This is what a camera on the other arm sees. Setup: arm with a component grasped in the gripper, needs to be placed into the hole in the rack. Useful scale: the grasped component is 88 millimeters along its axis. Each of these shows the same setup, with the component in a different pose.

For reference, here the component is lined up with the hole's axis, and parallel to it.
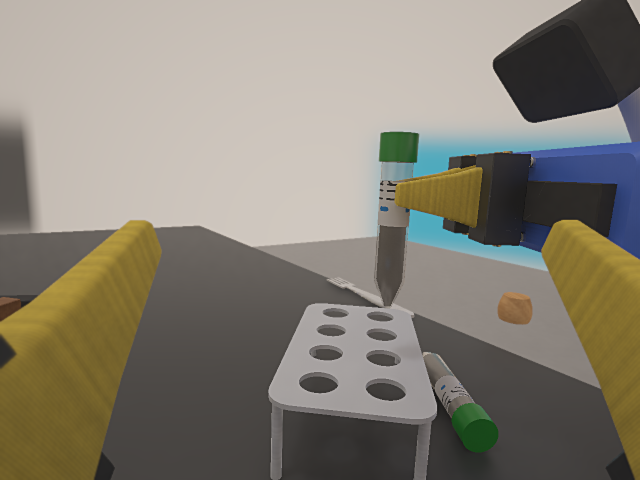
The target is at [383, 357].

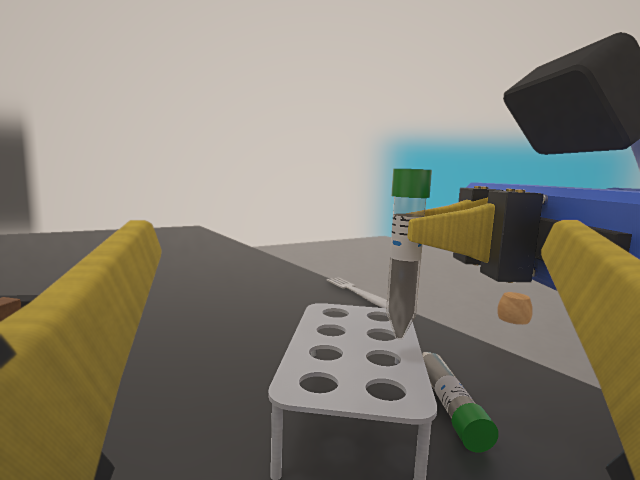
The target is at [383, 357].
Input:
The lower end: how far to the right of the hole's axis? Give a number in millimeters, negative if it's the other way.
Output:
7.4

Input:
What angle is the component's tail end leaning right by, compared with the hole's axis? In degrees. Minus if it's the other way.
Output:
0
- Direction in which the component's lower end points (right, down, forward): [-0.04, 0.98, 0.17]

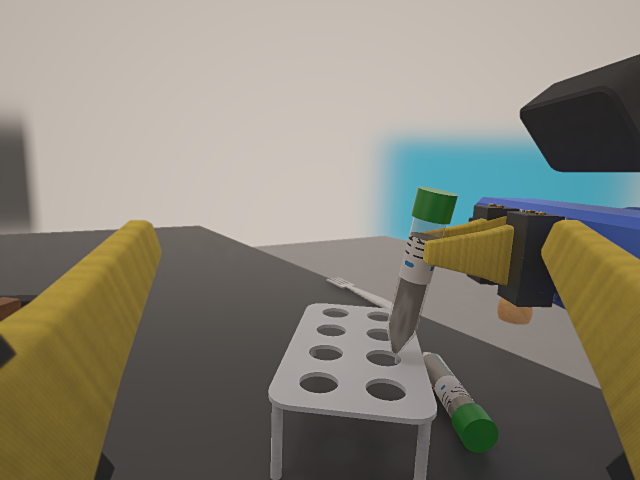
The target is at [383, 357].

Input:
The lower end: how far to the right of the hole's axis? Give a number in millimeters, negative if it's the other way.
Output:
5.8

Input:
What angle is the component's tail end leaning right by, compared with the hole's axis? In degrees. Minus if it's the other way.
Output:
9
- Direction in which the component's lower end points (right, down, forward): [-0.18, 0.94, 0.28]

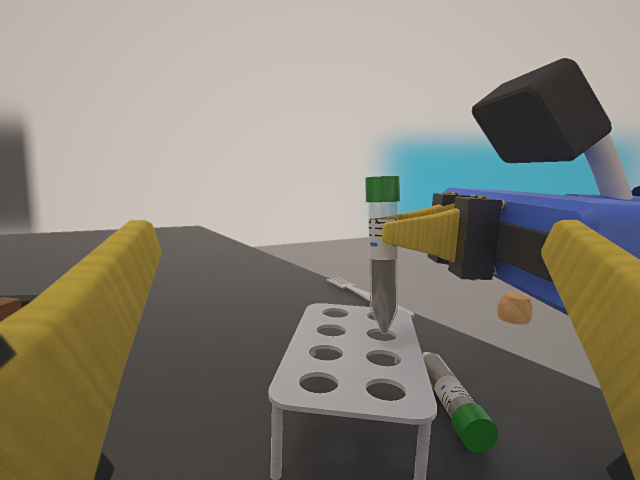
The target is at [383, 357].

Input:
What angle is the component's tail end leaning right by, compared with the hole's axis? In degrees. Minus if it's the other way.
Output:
-5

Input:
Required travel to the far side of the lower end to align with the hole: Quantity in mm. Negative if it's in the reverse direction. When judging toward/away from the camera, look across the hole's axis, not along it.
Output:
-14.9
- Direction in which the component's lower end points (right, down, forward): [0.03, 0.99, 0.11]

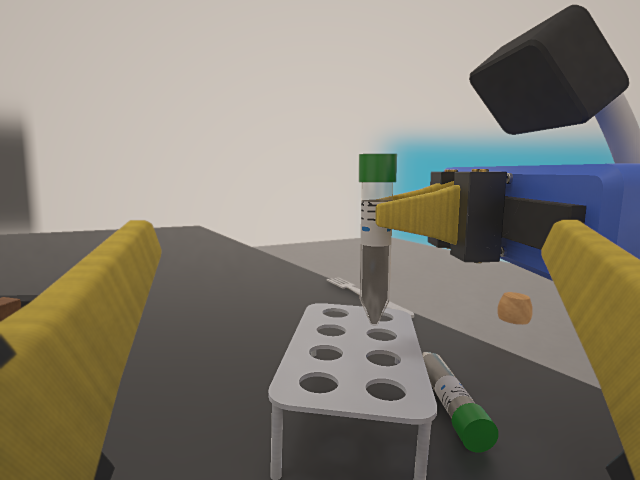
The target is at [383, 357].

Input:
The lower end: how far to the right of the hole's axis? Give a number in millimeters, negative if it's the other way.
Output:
-6.2

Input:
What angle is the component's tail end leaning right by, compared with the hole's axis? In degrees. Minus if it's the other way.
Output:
-2
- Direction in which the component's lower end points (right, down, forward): [0.00, 0.98, 0.18]

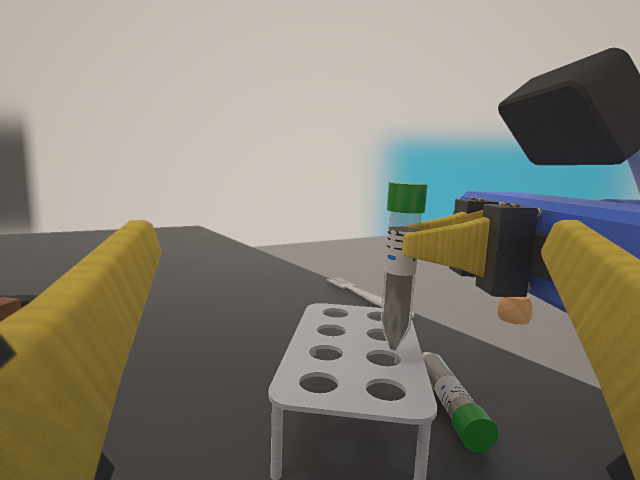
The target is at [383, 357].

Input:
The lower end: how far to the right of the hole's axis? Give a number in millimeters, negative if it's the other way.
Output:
4.8

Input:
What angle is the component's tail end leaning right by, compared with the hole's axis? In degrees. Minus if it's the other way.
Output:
1
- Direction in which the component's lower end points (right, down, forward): [-0.04, 0.98, 0.20]
